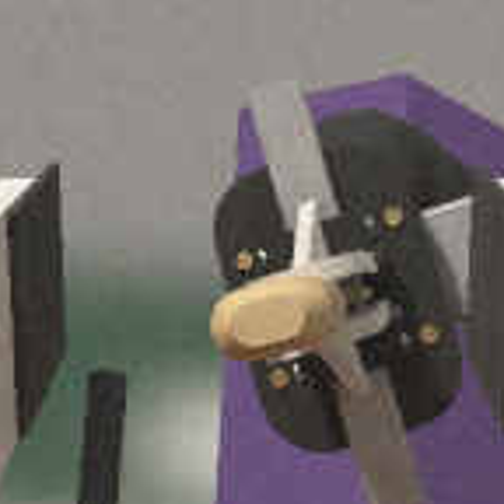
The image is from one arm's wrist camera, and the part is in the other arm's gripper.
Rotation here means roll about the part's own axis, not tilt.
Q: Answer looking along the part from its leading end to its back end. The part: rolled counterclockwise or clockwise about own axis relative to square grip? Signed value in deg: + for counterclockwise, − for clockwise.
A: -2

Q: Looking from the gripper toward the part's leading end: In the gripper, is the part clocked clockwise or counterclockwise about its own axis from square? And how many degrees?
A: counterclockwise, 2 degrees
